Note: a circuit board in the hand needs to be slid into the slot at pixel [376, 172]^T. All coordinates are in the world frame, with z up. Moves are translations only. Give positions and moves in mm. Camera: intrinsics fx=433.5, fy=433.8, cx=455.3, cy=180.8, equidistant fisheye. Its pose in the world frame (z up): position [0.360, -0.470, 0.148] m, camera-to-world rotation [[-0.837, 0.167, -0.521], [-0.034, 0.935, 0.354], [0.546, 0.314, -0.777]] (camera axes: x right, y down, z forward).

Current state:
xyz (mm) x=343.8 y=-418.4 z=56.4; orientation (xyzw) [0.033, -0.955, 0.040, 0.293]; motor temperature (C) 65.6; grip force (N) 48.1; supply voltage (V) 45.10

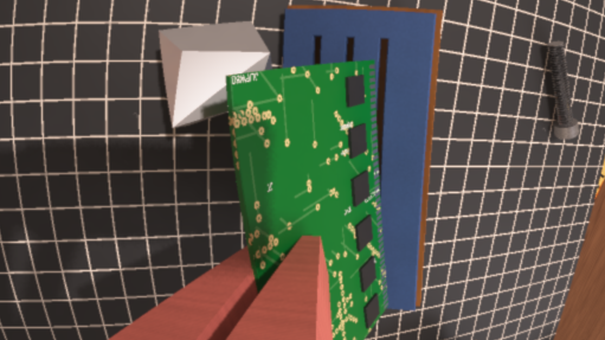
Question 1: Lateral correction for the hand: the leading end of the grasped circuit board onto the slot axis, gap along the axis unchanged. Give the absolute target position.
x=344.3 y=-424.5 z=55.8
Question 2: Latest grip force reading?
48.1 N
